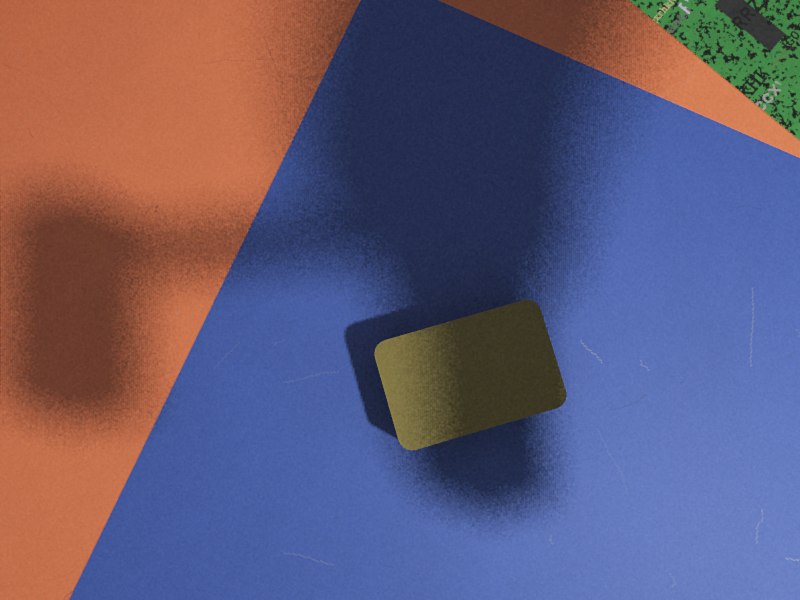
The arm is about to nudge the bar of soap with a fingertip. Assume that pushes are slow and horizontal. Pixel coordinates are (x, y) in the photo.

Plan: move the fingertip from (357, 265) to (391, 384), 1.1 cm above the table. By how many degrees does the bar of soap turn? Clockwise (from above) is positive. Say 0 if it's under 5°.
-30
